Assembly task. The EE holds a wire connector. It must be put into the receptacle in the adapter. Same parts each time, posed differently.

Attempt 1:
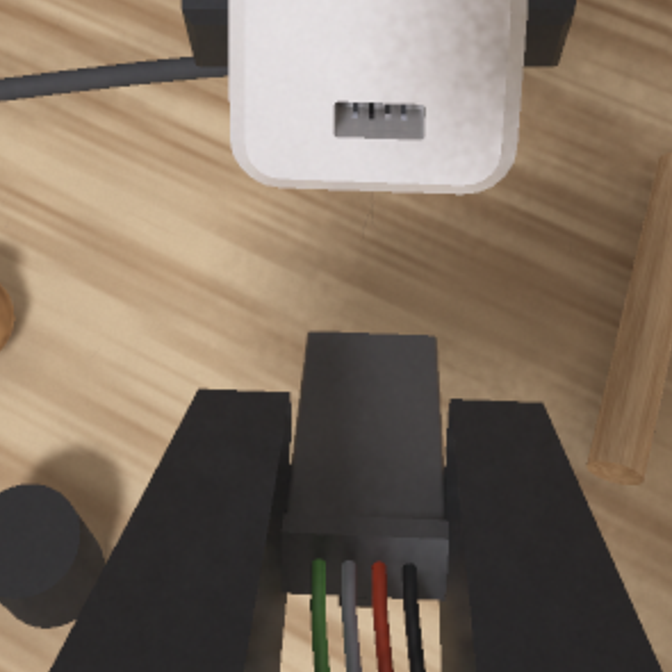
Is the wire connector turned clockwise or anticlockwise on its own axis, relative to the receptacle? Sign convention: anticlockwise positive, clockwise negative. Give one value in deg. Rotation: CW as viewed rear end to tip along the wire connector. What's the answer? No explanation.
0

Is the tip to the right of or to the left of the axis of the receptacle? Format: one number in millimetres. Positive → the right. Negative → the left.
0

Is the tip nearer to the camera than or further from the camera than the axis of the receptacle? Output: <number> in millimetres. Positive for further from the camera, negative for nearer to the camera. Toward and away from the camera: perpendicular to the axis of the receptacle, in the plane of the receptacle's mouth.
0

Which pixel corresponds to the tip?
[371, 354]

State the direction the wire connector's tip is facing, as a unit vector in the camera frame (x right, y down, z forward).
[0.04, -0.37, 0.93]

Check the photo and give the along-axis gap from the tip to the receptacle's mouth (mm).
56

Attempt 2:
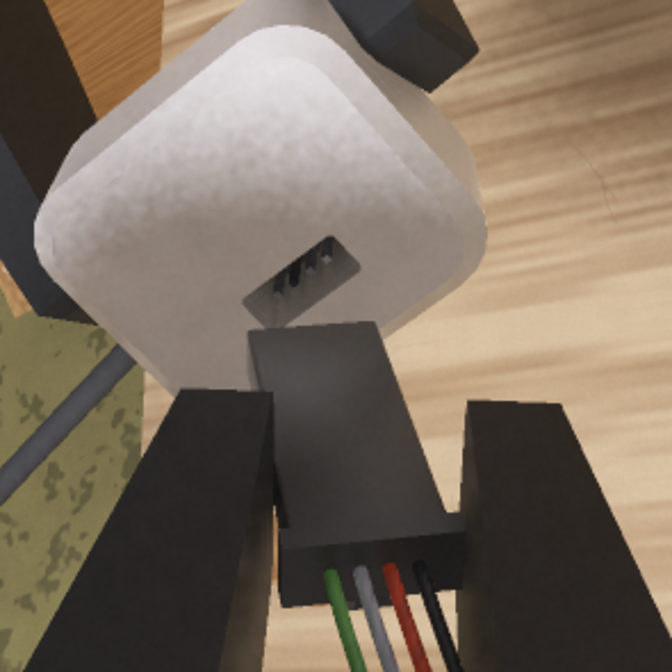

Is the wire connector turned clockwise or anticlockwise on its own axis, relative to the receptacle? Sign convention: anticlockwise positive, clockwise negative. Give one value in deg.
-41

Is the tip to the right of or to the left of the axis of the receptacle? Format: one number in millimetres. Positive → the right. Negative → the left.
1

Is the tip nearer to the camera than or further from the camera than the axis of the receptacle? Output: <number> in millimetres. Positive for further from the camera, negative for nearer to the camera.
-1

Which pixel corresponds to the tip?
[311, 346]

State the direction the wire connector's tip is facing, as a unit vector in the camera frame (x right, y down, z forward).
[-0.17, -0.41, 0.90]

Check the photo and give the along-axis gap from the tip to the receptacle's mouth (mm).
12

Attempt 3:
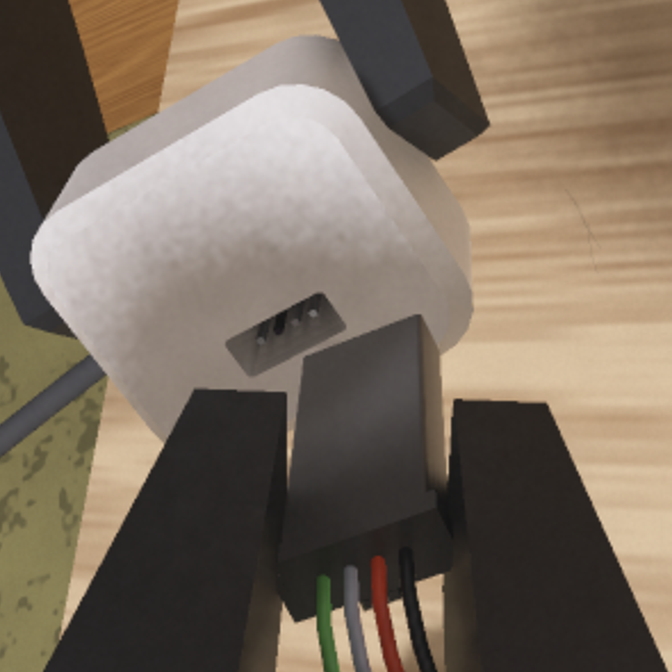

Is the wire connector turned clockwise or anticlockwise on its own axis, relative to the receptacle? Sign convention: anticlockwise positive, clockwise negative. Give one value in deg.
-8

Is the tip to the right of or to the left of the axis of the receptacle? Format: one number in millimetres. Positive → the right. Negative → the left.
8

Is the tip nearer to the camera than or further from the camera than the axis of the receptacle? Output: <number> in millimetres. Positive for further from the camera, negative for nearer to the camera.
-6

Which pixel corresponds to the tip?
[371, 354]

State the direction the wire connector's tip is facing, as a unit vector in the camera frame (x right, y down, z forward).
[0.04, -0.37, 0.93]

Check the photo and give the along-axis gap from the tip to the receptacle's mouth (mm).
11

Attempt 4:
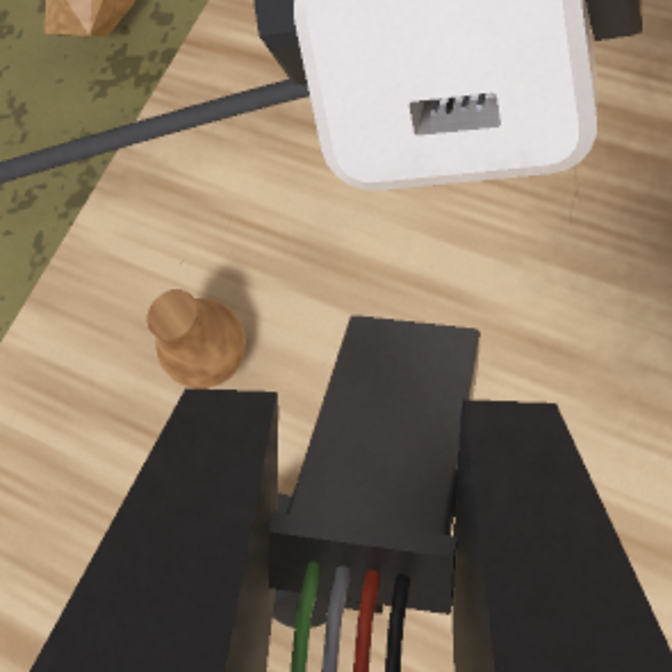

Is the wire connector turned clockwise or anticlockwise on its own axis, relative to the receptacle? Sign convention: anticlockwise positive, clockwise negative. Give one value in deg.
-12

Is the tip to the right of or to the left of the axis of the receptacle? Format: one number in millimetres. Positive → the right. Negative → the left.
2

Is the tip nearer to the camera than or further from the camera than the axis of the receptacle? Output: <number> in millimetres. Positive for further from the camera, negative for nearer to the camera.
-5

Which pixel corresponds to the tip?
[414, 342]

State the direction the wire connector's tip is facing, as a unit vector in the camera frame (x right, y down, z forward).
[0.19, -0.43, 0.88]

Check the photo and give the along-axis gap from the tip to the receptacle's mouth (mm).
62

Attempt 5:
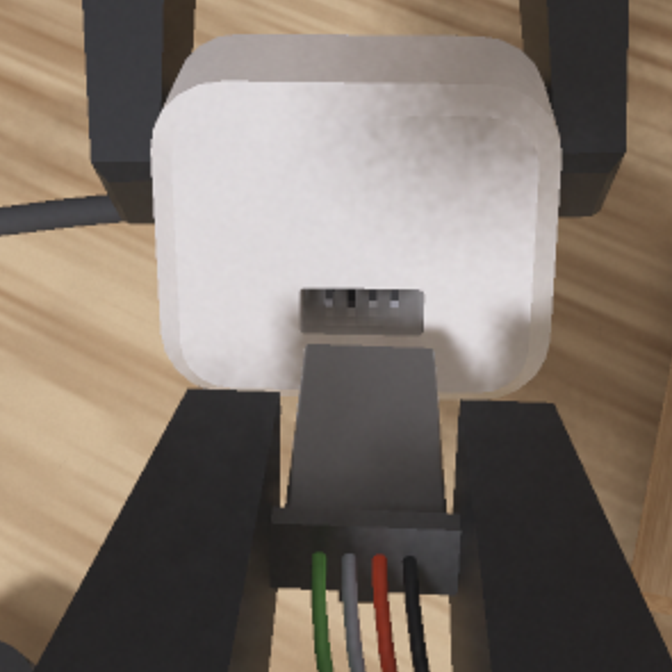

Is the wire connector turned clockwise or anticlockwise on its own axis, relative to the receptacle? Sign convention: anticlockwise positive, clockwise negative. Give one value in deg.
-1

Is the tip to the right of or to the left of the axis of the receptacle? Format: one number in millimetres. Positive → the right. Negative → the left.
1

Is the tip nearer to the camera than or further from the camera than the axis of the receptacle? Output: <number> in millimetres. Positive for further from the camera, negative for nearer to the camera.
1

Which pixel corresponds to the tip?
[368, 368]

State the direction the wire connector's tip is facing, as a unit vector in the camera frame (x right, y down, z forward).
[0.04, -0.30, 0.95]

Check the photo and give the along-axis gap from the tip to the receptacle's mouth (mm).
8

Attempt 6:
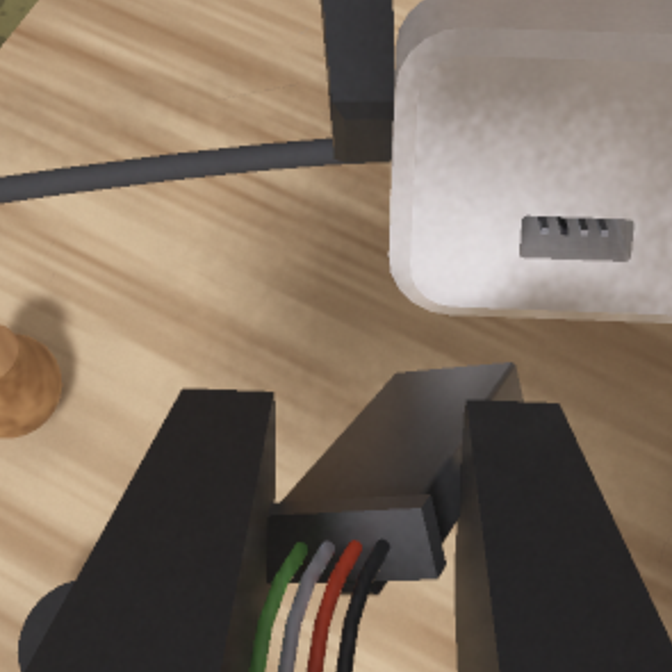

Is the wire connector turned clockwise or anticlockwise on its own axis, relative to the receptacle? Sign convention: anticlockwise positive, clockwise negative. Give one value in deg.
17

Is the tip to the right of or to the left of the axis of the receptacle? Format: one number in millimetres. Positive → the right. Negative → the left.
-13

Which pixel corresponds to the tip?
[459, 391]

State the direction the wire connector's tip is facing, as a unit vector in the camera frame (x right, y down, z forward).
[0.37, -0.21, 0.91]

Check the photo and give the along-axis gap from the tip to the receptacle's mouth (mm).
25

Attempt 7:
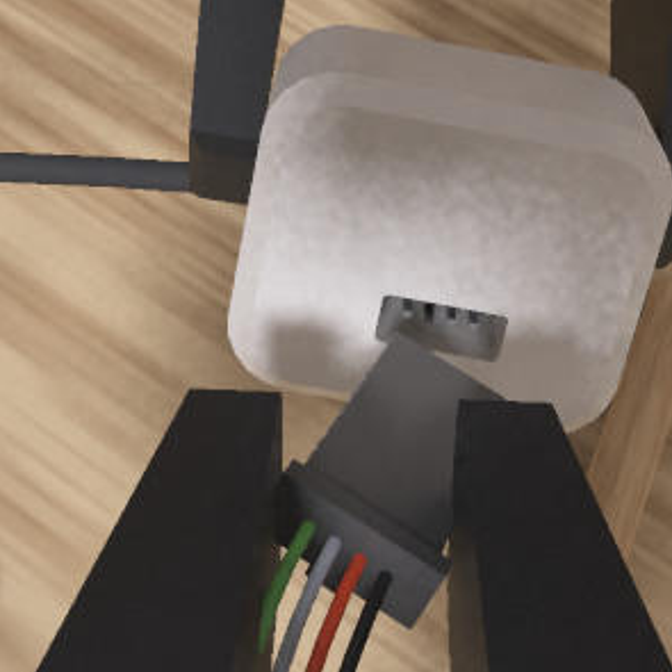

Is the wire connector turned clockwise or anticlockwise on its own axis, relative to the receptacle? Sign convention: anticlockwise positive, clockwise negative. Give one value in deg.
-15

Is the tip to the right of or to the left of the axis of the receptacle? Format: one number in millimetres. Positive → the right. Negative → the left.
0

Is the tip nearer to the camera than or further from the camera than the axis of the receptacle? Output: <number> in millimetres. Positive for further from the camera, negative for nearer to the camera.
2

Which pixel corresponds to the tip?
[440, 384]

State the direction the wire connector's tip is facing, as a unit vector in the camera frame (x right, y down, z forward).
[0.30, -0.24, 0.92]

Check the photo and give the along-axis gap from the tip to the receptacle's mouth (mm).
6

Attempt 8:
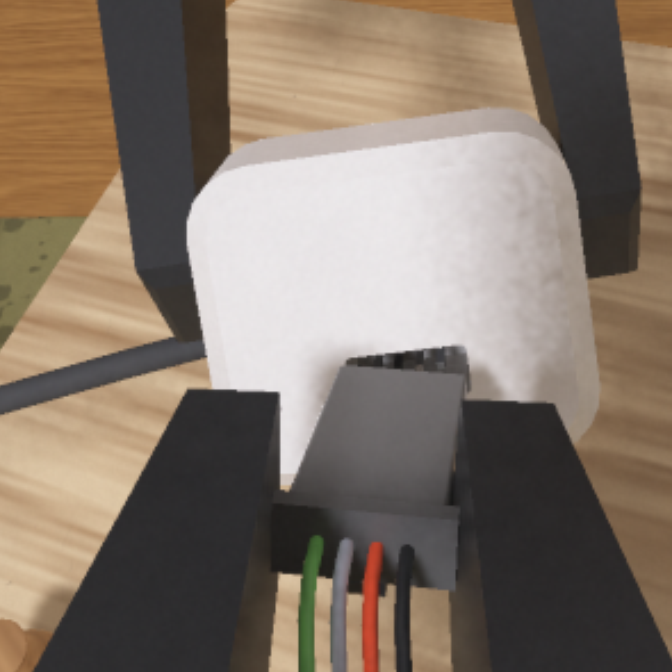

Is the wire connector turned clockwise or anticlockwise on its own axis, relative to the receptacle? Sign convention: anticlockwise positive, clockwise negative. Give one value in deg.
-11

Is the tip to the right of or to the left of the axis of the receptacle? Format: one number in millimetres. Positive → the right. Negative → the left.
0

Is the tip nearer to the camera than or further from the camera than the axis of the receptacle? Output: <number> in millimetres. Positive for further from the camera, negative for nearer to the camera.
-2

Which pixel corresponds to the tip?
[401, 393]

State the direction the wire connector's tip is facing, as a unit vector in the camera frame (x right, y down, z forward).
[0.14, -0.19, 0.97]

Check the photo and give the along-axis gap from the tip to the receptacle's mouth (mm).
9
